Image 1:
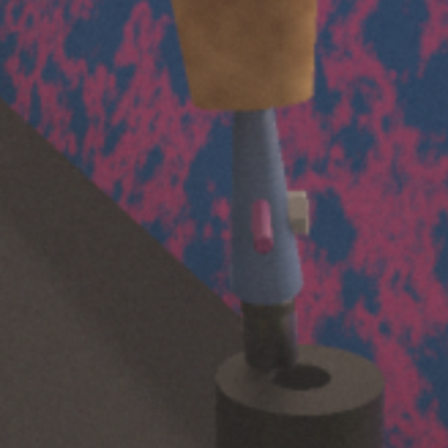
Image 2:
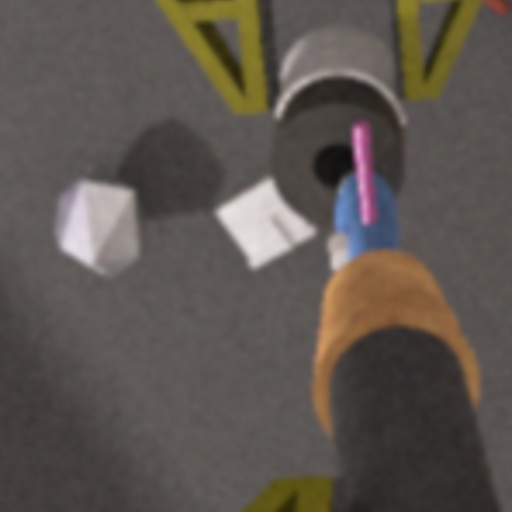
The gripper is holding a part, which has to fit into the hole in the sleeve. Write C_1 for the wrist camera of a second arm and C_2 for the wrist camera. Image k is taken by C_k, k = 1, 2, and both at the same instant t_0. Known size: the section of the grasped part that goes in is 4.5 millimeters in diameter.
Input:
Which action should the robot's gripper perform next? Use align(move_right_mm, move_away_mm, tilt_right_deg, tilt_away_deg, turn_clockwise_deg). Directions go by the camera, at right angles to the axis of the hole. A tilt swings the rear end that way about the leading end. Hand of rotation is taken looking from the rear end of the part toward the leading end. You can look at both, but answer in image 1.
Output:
align(2.3, -2.4, 4, 1, 0)
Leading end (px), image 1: [271, 358]
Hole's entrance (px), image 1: [299, 376]
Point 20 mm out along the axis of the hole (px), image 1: [301, 133]
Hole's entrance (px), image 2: [338, 166]
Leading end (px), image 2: [361, 189]
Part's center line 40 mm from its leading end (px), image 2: [404, 430]
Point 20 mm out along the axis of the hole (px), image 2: [334, 268]
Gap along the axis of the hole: 0 mm
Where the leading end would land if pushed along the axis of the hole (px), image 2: [361, 187]
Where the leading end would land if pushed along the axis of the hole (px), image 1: [271, 364]
